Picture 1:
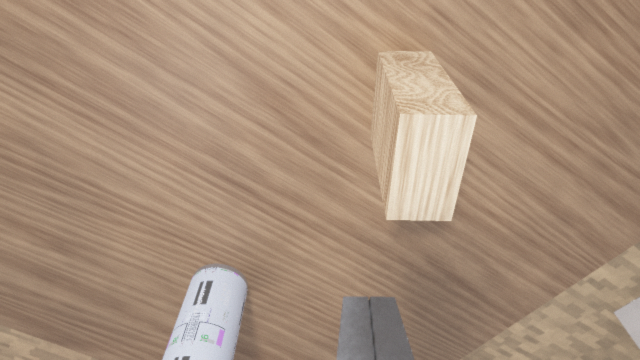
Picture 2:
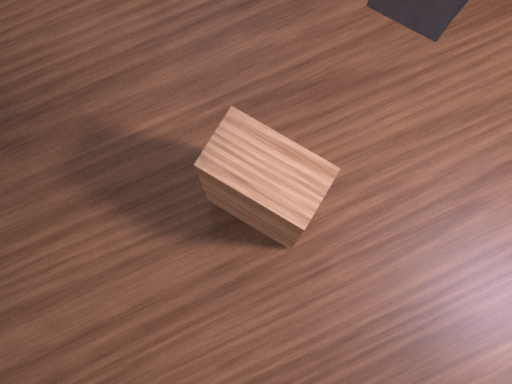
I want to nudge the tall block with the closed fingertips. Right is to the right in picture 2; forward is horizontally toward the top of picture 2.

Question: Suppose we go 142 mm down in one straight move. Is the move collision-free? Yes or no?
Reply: Yes
